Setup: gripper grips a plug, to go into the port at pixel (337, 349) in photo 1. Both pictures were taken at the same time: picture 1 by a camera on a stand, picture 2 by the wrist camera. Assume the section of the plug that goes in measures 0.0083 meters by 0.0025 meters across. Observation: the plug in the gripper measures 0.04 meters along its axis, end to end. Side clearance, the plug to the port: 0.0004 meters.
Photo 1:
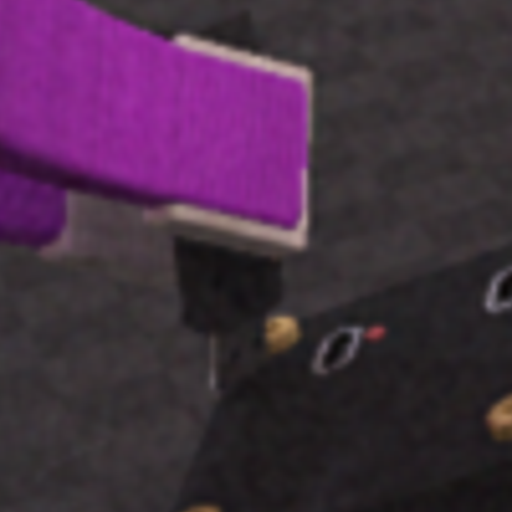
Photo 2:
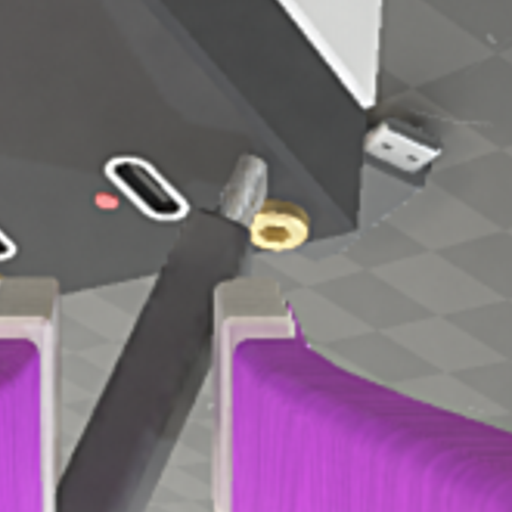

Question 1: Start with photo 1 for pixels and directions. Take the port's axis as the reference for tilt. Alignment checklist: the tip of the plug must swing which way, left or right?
right

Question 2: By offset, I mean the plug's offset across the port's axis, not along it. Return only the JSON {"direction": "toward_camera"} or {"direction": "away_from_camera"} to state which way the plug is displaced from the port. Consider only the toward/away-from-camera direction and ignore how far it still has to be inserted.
{"direction": "away_from_camera"}

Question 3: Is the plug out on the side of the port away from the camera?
Yes

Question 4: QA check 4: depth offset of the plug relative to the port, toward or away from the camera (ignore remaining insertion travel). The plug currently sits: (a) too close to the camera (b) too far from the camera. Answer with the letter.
b

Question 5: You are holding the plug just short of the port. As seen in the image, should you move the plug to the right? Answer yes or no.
Yes

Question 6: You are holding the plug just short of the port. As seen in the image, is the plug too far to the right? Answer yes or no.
No

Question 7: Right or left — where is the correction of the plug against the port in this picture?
Right

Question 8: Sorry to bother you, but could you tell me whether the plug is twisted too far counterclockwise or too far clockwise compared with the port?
Clockwise

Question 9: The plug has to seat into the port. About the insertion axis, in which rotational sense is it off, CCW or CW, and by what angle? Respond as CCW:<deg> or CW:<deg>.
CW:32

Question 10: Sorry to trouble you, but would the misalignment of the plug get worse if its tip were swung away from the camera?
Yes
